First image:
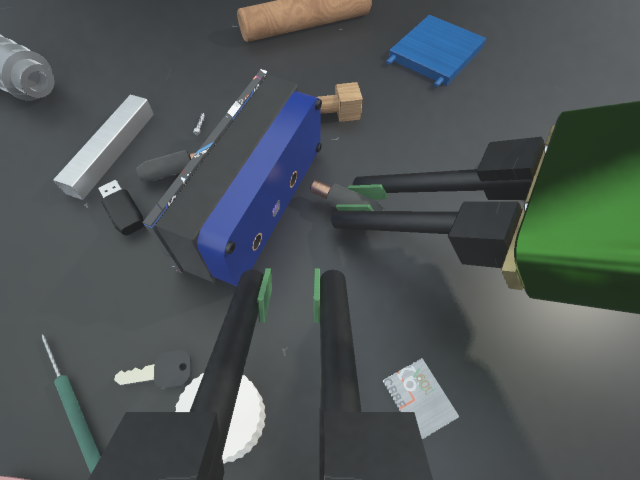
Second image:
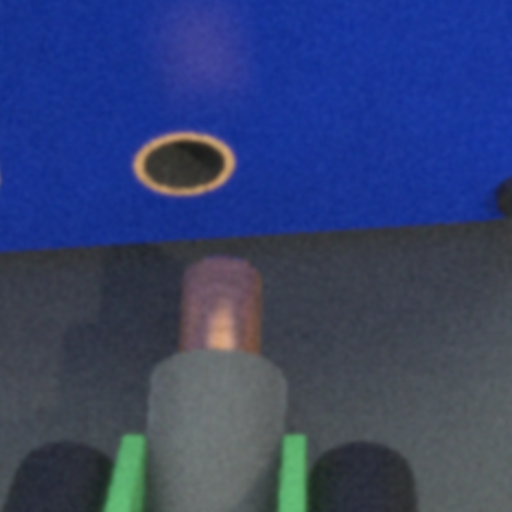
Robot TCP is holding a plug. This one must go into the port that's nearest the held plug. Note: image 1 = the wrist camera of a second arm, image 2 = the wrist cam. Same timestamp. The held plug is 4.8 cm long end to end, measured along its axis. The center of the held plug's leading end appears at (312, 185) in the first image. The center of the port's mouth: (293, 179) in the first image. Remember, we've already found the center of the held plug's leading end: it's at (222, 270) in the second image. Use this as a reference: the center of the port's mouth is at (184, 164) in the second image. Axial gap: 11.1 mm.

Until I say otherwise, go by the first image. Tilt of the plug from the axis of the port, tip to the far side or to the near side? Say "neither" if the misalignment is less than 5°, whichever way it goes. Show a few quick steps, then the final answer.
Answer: If it were straight, the plug would be seen about 75° from end-on
It's seen about 72° from end-on
Its tail end leans 75 - 72 = 3° to the near side, so its tip points to the far side
Answer: neither

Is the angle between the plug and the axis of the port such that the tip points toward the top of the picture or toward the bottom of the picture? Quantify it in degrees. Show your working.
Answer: Tip at (312, 185)
30 mm back along its center line: (354, 203)
If it were straight, that would be at (356, 200)
The difference has a component of 3.7 px toward the bottom of the picture
At about 1.62 px/mm, that's 3.7 / 1.62 = 2.3 mm
Its tail end leans asin(2.3 / 30) = 4° that way, so its tip points toward the top of the picture
Answer: 4° up

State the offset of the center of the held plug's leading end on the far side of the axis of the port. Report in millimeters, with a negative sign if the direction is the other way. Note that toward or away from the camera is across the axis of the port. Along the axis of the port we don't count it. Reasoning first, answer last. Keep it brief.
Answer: The first image: tip at (312, 185), port at (293, 179)
The second image: tip at (222, 270), port at (184, 164)
Let g be the gap along the axis, d the offset away from the first image's camera, and s the offset downward in the first image
s ≈ -0.1 mm
In the first image it looks 12.3 mm out along the axis: 0.95 g + 0.31 d = 12.3
In the second image it looks 3.4 mm across the axis (right is positive): 0.59 d - 0.81 s = 3.4
Solving: g = 11.1 mm, d = 5.6 mm
Answer: +5.6
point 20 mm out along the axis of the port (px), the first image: (322, 189)
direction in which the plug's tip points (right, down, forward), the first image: [-0.88, -0.41, 0.24]
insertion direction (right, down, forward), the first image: [-0.92, -0.34, 0.20]
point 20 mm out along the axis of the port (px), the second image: (193, 319)
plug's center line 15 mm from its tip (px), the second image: (218, 391)
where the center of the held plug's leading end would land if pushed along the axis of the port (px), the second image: (217, 188)
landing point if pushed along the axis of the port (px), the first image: (296, 180)
